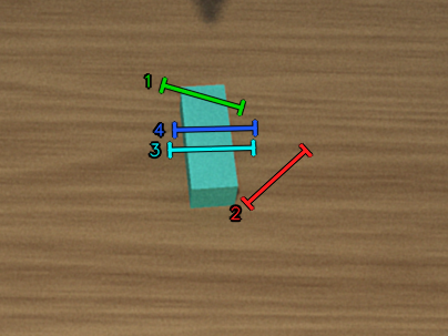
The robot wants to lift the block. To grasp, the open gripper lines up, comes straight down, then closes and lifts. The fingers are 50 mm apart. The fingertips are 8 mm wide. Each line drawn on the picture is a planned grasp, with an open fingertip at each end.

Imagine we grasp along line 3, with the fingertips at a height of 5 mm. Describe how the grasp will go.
It's held firmly, and lifts cleanly.
